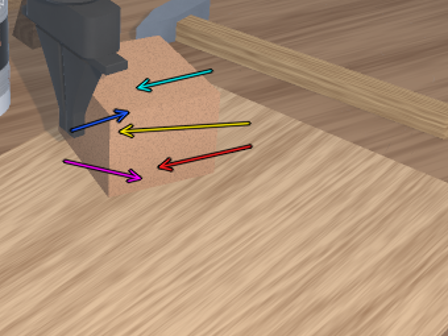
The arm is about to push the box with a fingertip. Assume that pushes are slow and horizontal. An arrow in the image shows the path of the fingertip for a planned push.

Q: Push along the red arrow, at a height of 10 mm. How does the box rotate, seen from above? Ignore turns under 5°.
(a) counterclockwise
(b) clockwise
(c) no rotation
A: b
